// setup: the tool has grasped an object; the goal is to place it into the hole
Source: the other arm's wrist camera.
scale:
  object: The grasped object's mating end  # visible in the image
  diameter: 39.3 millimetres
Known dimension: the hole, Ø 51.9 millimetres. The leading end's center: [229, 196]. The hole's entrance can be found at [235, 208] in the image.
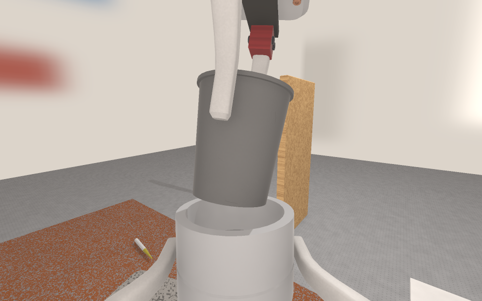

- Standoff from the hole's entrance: 6.4 mm
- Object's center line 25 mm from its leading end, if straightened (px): [229, 150]
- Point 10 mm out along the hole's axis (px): [235, 190]
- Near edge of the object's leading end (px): [229, 206]
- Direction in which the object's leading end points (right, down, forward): [-0.14, 0.99, -0.03]
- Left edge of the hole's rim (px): [186, 209]

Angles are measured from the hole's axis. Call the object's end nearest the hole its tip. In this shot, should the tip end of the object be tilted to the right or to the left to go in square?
It should be tilted to the right.

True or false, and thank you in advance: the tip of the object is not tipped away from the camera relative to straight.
True
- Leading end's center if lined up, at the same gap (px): [235, 197]
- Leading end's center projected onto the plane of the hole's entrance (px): [229, 208]
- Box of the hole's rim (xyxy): [185, 194, 284, 230]
